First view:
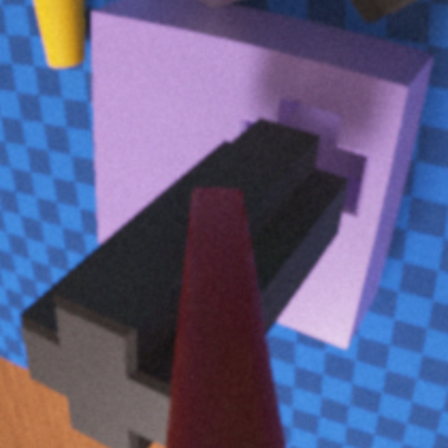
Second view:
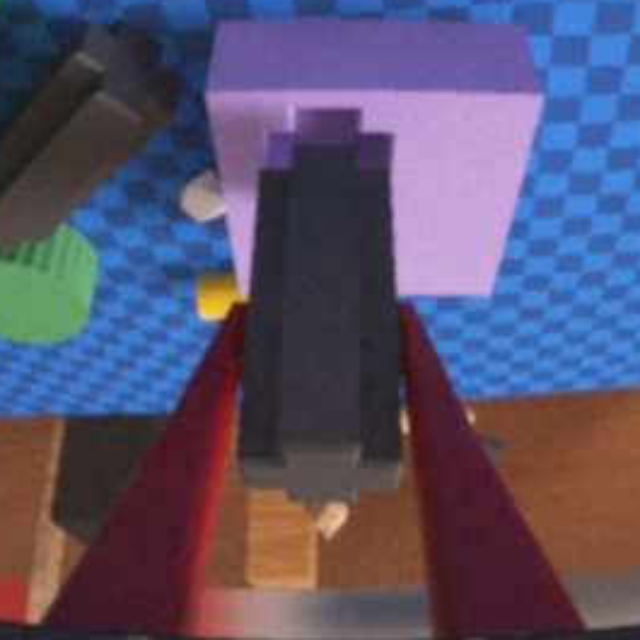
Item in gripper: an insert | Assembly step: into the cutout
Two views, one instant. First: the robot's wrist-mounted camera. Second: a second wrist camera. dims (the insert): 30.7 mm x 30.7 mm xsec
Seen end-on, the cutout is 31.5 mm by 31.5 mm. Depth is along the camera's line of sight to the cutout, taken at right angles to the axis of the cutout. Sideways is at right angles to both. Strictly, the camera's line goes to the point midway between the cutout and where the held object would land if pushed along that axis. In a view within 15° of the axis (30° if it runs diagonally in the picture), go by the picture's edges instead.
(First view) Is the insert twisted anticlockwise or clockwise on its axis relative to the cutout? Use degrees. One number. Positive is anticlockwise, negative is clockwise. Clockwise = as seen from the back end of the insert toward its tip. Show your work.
Across its tip, its midline runs from (229, 166) to (340, 202)
Matched to the cutout, that would run from (229, 166) to (340, 202)
So it's rolled about 0°
So: 0
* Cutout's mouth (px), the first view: (299, 166)
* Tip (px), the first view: (283, 183)
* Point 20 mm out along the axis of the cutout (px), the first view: (265, 203)
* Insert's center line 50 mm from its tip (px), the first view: (171, 304)
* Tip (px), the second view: (325, 186)
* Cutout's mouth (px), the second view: (325, 156)
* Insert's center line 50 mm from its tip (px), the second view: (322, 370)
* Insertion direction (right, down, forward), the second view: [0.00, -0.83, 0.56]
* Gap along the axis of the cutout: 9.9 mm
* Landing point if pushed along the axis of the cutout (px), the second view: (325, 156)
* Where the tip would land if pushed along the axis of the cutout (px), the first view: (299, 166)
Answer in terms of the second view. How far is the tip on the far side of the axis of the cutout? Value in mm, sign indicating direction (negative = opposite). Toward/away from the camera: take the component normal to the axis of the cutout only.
0.0
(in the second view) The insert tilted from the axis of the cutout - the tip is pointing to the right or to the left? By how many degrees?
0°
